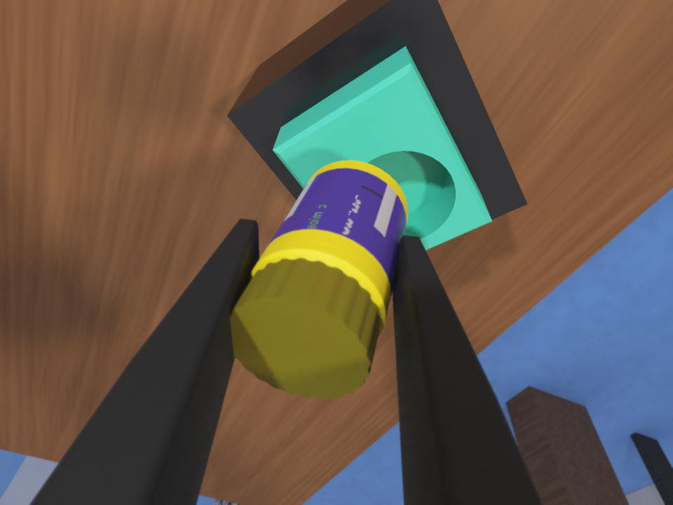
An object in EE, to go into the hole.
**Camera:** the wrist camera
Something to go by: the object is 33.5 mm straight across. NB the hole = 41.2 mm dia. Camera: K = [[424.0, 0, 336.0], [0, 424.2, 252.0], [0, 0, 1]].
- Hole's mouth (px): (400, 200)
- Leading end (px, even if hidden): (355, 206)
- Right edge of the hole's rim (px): (455, 196)
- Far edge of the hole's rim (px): (401, 242)
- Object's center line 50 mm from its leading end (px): (308, 321)
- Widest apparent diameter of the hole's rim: 109 px
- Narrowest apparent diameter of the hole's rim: 91 px
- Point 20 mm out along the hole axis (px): (404, 231)
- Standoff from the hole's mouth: 27 mm
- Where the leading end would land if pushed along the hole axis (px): (356, 166)
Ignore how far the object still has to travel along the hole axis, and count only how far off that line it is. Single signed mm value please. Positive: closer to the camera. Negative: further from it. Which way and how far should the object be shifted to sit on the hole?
-16
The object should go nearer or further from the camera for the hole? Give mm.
Further, 16 mm.
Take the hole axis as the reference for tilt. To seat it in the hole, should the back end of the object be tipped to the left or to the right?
right
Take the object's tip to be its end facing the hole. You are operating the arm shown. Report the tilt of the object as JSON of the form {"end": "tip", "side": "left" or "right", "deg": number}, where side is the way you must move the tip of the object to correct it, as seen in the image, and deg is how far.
{"end": "tip", "side": "left", "deg": 11.4}
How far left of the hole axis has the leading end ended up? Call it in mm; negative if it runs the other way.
16
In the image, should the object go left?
No
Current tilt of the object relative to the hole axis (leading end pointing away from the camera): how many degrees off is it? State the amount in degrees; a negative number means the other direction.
2.4
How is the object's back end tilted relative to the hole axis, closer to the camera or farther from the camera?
Closer
